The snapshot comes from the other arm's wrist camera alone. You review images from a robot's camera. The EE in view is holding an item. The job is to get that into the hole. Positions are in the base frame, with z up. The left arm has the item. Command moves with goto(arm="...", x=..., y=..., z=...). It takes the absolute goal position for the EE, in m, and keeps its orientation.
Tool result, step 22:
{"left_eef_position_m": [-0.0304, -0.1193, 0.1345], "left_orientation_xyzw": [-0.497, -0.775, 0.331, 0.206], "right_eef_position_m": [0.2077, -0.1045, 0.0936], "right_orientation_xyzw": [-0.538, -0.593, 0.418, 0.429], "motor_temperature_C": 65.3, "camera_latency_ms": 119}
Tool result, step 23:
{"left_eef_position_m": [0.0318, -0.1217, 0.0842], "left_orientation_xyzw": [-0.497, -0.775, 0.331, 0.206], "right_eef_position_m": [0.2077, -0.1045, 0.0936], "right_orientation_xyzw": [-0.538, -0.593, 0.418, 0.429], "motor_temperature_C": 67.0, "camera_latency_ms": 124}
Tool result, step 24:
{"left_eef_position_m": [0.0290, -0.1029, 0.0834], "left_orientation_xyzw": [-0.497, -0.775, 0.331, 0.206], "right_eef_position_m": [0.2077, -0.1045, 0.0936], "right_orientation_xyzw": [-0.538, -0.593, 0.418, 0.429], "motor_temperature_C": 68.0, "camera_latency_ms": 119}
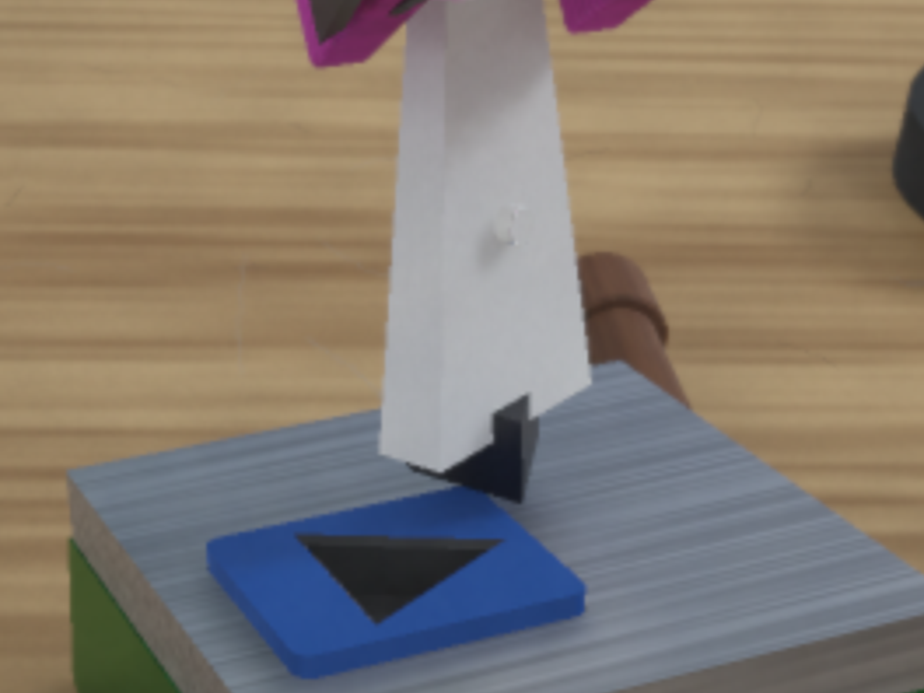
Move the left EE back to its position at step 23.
goto(arm="left", x=0.0318, y=-0.1217, z=0.0842)
